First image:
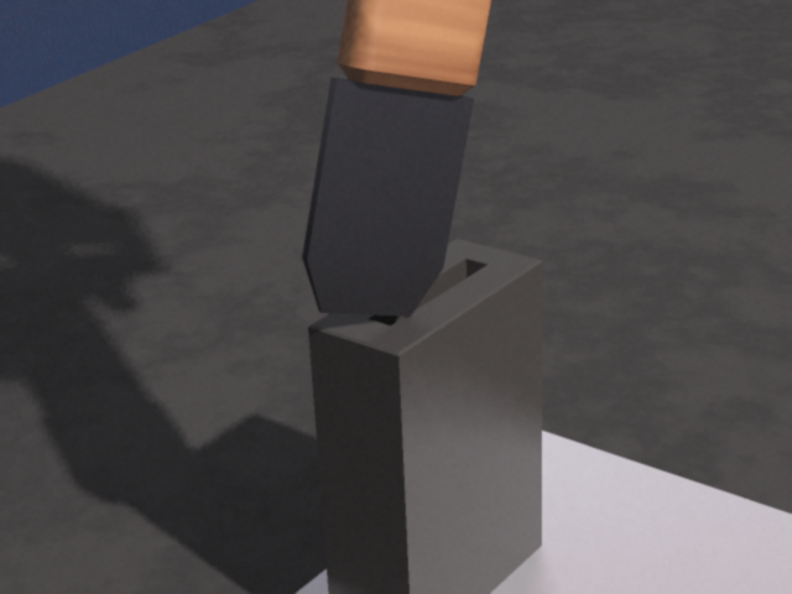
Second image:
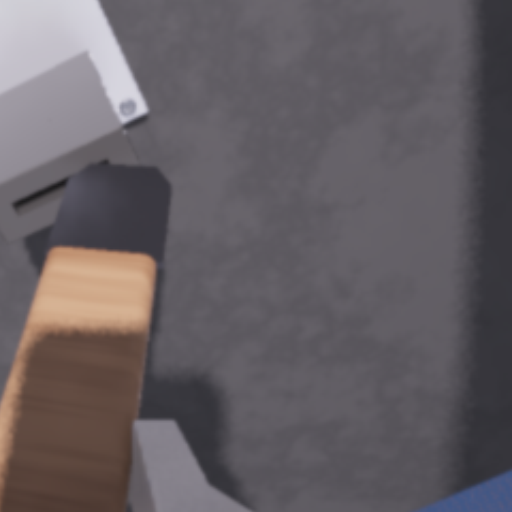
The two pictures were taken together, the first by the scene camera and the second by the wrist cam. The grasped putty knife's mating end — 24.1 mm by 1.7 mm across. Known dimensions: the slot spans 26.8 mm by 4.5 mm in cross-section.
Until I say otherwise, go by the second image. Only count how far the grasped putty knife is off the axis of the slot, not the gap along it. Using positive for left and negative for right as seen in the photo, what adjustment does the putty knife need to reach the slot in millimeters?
+16 mm
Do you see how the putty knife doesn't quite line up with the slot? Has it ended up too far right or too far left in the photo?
It's ended up too far right.
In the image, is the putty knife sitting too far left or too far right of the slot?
Right
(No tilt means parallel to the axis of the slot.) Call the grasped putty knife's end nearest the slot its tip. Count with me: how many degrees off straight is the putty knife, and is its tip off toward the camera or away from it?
2 degrees, toward the camera.
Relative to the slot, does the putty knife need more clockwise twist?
No.
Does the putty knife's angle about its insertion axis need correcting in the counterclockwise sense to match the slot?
Yes.
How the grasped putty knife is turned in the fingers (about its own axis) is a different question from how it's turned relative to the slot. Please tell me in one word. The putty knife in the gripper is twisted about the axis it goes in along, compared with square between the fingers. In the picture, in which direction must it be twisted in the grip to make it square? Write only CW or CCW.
CW
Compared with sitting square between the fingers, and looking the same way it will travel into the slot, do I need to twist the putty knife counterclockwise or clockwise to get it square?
clockwise
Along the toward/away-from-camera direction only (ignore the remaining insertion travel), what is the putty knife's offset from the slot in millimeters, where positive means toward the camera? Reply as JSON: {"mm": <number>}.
{"mm": 2}
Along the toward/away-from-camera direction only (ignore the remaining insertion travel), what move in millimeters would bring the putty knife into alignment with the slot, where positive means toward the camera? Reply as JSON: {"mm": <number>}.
{"mm": -2}
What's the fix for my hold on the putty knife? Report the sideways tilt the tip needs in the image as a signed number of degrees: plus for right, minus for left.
-18°
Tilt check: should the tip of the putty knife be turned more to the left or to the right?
left
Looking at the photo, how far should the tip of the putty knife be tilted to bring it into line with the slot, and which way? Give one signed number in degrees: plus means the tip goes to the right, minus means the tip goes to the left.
-18°
